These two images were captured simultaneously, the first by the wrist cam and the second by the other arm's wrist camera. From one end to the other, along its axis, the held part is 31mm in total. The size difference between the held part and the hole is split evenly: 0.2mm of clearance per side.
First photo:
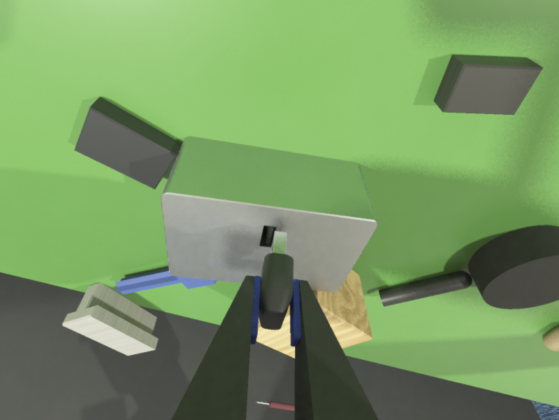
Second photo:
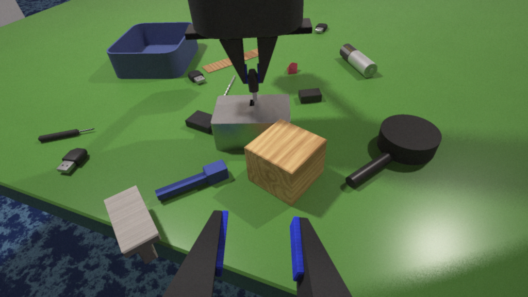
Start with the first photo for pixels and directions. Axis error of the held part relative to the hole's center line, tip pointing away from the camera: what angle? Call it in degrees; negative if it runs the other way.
0.5

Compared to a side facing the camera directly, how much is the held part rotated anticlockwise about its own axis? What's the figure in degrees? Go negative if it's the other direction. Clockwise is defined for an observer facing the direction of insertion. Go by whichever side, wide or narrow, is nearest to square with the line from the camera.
-5.4

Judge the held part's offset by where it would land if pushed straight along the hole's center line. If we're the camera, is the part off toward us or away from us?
toward us

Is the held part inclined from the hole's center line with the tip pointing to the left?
No

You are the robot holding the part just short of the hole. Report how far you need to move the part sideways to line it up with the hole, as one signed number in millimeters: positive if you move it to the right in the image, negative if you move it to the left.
-4.2 mm

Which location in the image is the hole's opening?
(267, 236)

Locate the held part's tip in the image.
(278, 241)

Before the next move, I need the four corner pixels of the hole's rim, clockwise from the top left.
(263, 225), (276, 226), (271, 247), (259, 246)

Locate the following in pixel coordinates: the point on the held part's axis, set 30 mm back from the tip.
(272, 318)

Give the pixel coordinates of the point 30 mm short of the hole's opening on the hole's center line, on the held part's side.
(264, 309)

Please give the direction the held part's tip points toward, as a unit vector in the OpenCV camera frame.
[0.06, -0.69, 0.72]

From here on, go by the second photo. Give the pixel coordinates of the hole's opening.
(252, 102)

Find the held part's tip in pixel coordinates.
(255, 98)

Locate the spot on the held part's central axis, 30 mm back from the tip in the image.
(251, 72)

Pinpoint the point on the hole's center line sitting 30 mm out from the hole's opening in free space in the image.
(249, 77)

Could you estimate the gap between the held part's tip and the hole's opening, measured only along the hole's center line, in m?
0.0040 m

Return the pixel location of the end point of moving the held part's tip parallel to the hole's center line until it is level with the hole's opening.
(255, 101)

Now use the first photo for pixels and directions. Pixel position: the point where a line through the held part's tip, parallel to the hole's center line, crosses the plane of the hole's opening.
(278, 233)

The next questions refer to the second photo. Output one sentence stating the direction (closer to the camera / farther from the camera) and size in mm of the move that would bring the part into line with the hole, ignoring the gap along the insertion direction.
Move it 2.1 mm closer to the camera.

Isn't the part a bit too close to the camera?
No
